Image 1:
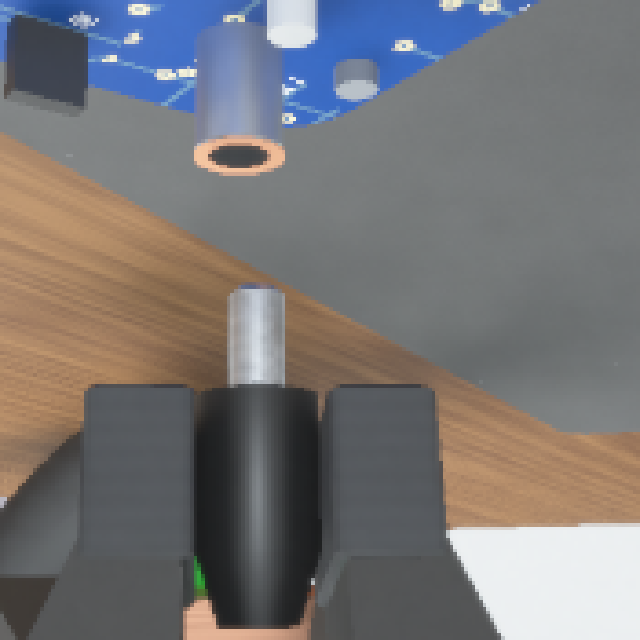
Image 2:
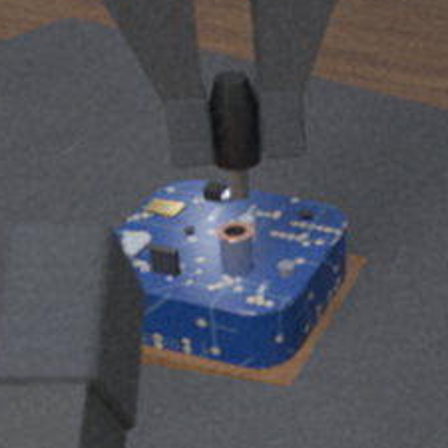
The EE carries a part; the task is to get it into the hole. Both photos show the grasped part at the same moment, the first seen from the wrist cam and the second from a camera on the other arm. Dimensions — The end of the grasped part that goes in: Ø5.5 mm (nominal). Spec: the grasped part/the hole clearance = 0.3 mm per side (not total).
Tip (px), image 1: [256, 288]
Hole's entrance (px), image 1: [239, 156]
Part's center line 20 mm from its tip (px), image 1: [257, 488]
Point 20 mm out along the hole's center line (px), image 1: [239, 354]
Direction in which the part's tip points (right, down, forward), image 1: [-0.01, -0.98, 0.19]
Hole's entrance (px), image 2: [235, 231]
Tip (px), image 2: [240, 197]
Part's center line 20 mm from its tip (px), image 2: [234, 126]
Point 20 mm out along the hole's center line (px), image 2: [229, 164]
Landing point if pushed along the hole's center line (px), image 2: [243, 238]
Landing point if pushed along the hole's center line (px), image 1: [256, 170]
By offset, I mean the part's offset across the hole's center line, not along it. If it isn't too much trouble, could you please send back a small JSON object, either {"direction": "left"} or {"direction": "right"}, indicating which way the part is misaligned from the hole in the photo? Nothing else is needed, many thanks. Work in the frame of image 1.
{"direction": "right"}
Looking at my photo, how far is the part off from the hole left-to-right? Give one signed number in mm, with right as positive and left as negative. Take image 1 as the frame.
+1.7 mm
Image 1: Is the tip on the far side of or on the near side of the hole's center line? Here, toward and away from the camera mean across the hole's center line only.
Far side
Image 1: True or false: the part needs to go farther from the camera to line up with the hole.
False
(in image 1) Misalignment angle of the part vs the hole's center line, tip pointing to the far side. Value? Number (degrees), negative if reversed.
0
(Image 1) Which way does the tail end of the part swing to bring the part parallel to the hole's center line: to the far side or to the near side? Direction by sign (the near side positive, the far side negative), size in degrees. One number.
0
